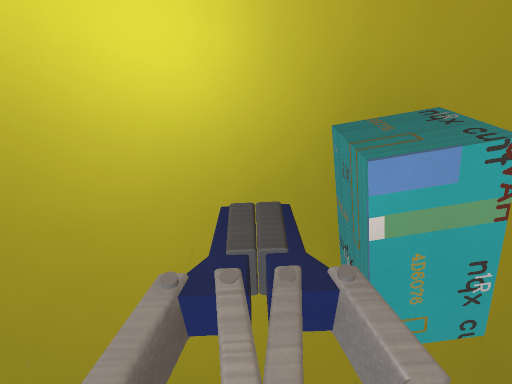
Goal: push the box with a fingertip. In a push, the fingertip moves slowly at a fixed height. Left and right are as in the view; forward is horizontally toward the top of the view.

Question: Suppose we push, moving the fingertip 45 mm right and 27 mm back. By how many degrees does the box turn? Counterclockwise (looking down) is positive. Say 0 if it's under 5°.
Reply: 29
